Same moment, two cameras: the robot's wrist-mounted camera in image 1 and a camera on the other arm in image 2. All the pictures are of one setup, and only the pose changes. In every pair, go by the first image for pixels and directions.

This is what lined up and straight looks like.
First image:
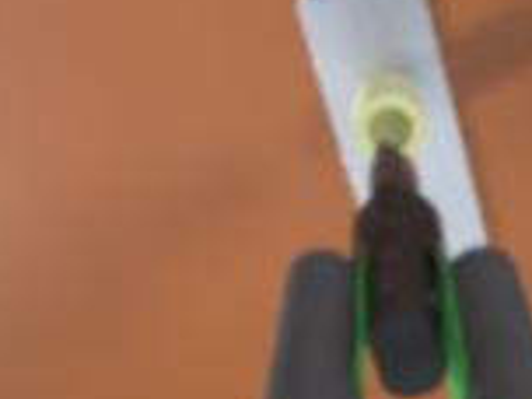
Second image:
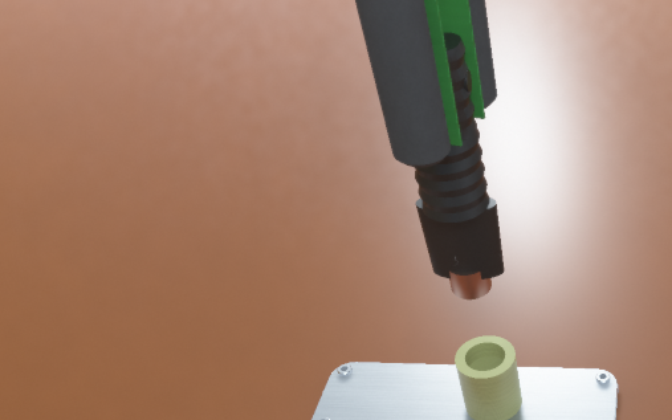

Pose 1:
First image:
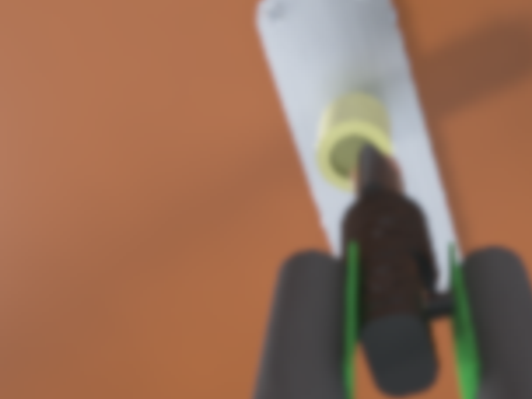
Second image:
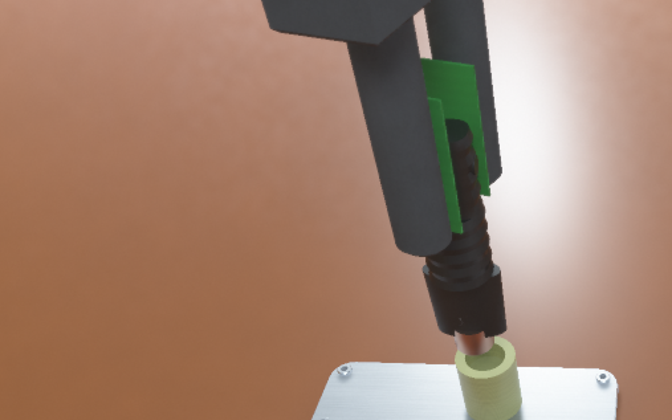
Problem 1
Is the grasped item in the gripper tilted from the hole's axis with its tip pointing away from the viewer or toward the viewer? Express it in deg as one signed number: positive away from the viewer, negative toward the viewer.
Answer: 2
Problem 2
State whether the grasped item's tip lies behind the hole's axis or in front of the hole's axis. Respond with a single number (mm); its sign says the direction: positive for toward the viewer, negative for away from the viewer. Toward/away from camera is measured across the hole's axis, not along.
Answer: 1.2
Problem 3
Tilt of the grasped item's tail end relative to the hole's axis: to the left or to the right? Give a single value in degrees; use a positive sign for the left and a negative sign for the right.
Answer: -2
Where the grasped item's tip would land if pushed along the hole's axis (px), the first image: (377, 154)
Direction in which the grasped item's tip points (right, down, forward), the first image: [-0.06, -0.27, 0.96]

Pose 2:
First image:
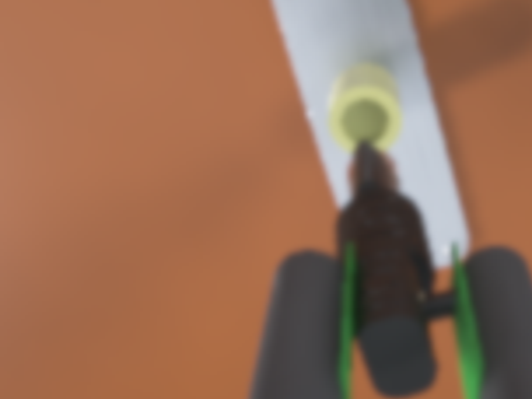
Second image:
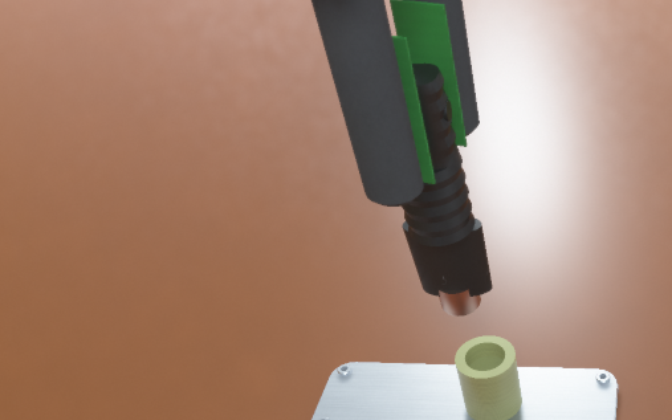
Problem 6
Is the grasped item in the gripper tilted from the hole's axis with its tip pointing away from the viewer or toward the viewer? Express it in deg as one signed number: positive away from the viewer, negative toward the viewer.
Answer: 0
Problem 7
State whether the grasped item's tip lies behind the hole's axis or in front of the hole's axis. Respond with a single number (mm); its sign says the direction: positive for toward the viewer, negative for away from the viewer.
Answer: -3.6
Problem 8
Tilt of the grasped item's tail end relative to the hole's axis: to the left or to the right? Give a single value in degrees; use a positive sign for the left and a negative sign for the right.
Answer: -3
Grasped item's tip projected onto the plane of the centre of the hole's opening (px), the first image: (371, 134)
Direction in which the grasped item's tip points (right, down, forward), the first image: [-0.07, -0.29, 0.95]

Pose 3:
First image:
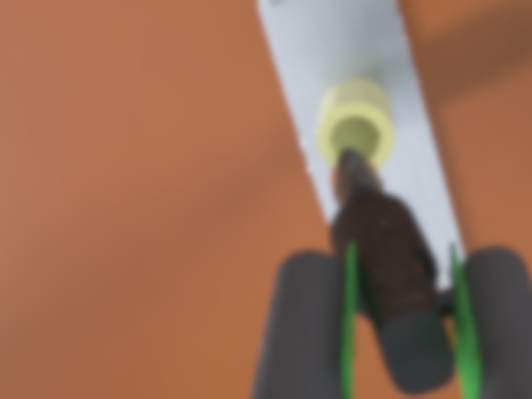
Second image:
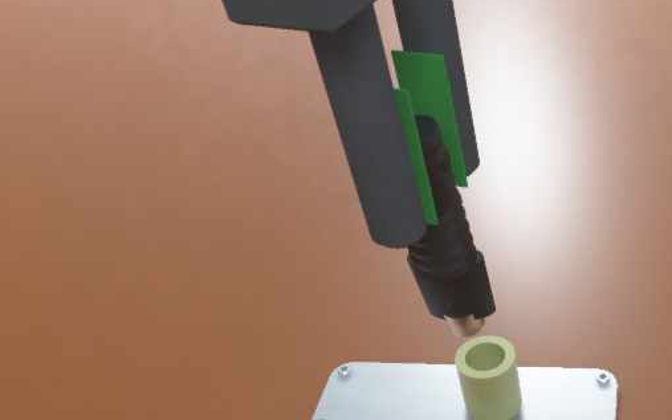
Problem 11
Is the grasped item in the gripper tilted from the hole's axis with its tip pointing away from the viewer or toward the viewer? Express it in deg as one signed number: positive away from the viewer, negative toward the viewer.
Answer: 1
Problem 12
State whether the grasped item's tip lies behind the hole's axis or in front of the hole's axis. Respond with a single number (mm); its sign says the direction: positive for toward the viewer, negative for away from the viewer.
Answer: -4.6
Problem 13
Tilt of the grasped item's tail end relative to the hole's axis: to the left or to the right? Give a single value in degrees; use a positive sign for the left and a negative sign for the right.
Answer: -9
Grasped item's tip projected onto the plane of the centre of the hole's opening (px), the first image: (355, 156)
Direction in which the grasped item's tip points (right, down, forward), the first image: [-0.17, -0.26, 0.95]
